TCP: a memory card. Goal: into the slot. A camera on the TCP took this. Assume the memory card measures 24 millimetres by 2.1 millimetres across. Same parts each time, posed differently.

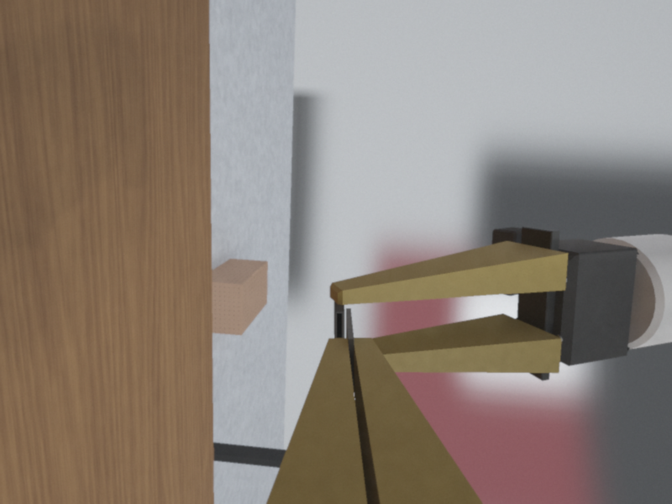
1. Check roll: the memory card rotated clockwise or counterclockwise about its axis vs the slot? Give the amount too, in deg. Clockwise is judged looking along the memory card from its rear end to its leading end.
0°

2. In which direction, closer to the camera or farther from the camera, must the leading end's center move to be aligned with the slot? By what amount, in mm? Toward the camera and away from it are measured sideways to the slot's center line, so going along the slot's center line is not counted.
6.0 mm farther

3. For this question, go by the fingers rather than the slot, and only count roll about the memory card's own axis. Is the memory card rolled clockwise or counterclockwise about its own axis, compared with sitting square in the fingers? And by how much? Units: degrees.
0°

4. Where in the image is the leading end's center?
[348, 334]

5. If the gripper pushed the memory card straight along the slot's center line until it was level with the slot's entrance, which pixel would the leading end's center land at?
[347, 325]

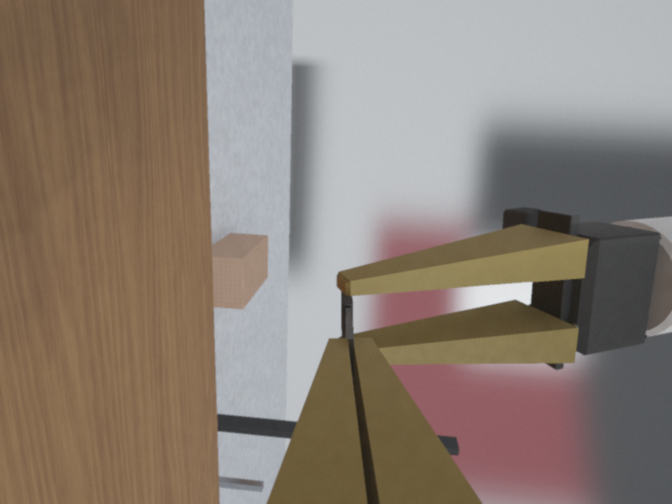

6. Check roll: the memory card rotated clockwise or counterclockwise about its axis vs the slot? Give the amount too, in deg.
0°

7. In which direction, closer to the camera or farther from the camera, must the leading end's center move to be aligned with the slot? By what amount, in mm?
0.0 mm

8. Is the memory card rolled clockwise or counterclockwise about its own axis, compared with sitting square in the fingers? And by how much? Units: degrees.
0°

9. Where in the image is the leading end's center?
[348, 333]

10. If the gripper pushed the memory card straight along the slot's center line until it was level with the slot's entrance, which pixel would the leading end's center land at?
[347, 331]

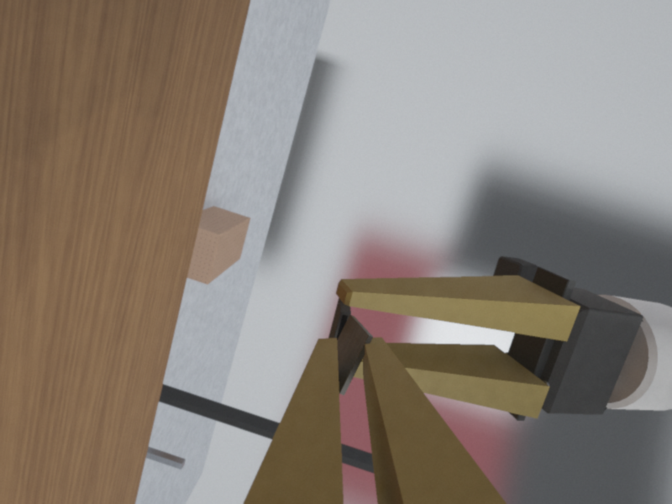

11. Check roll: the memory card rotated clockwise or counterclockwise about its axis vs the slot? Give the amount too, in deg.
14° clockwise

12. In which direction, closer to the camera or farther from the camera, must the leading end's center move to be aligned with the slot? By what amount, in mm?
1.9 mm farther

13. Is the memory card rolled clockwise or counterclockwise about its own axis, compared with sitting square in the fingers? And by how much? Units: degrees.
28° clockwise

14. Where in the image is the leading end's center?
[339, 339]

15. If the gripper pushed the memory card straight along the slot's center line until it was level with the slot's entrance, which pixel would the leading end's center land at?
[339, 336]

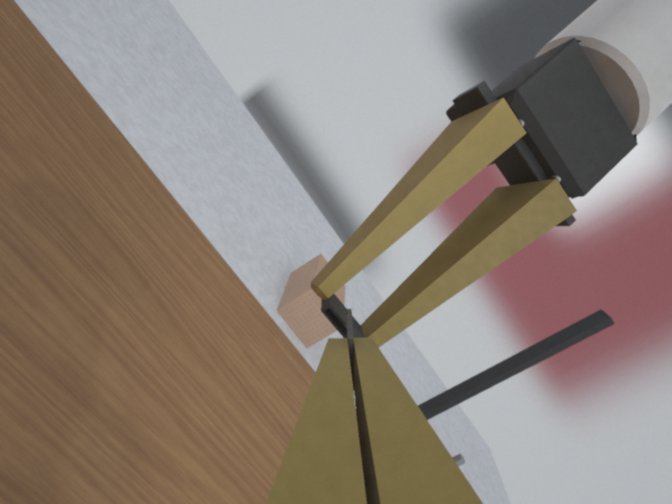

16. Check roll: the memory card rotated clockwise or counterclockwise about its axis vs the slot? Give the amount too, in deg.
37° clockwise

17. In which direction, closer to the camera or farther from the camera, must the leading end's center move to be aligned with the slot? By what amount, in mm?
1.2 mm closer

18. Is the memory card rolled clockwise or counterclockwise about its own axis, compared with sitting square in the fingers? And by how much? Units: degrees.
0°

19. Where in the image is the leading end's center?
[349, 334]

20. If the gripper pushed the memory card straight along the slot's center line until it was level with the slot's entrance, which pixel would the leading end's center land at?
[348, 332]

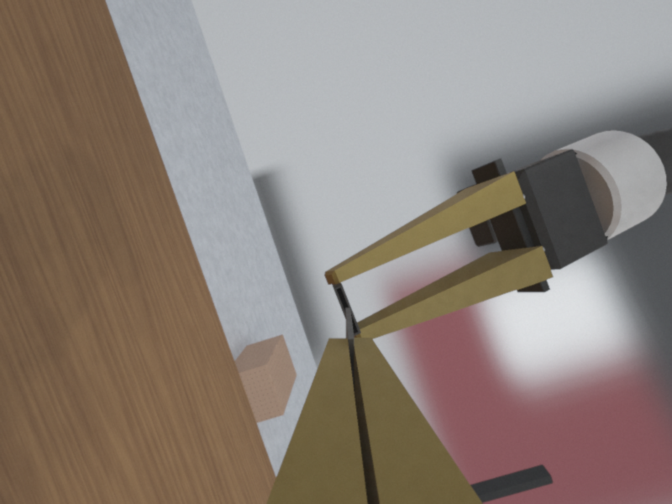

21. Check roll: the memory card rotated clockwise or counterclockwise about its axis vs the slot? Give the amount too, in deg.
20° clockwise

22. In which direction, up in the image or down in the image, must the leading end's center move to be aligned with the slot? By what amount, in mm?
5.0 mm up

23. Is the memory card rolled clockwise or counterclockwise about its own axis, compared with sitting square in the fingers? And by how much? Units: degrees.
0°

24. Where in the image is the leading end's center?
[348, 333]

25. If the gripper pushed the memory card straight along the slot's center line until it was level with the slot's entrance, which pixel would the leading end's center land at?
[343, 320]

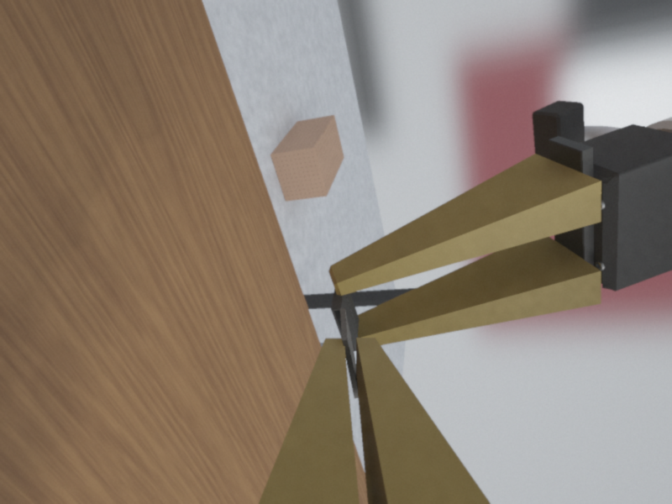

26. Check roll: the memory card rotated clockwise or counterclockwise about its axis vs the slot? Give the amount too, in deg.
4° clockwise

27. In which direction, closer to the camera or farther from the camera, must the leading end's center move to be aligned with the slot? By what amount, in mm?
6.3 mm farther

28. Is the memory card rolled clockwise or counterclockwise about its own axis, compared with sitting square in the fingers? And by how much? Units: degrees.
11° counterclockwise

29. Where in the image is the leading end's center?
[347, 333]

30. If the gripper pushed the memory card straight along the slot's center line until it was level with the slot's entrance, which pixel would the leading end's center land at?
[349, 321]

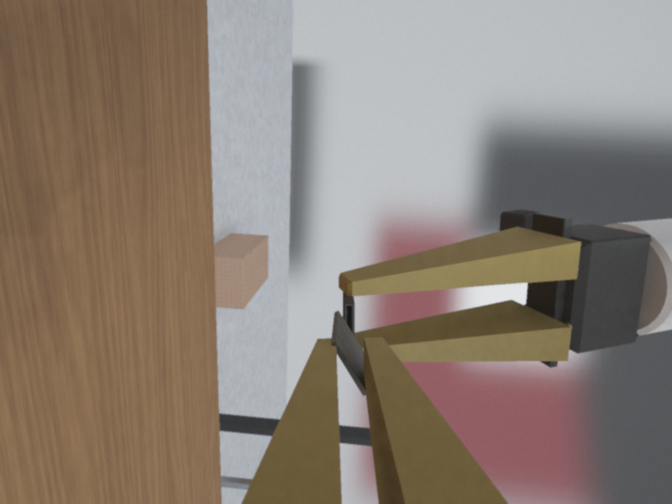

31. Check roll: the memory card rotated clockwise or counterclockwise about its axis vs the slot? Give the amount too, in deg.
29° counterclockwise

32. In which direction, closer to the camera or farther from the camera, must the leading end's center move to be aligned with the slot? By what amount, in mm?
3.0 mm farther

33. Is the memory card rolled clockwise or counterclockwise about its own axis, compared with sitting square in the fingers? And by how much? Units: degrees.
29° counterclockwise

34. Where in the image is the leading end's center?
[350, 333]

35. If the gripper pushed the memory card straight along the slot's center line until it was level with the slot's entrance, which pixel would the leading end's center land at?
[349, 324]

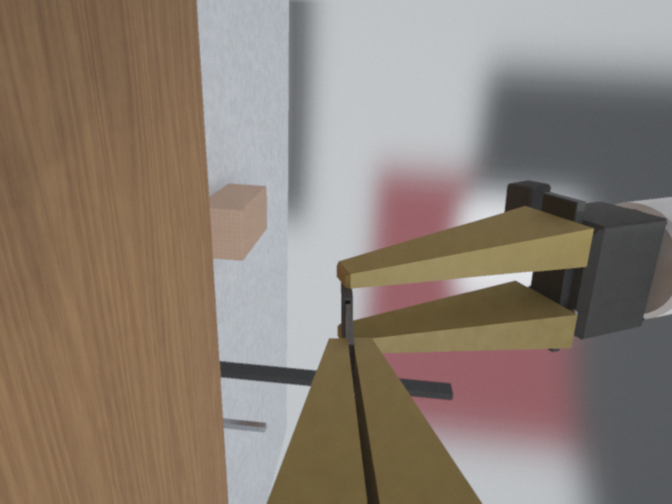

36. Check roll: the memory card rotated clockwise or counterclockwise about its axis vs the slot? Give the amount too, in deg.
0°

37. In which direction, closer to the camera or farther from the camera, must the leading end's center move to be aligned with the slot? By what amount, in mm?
0.0 mm

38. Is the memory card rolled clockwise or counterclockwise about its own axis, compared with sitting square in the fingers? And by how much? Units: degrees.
0°

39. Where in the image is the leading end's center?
[347, 328]

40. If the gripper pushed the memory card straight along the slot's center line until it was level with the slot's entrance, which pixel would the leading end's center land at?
[347, 325]
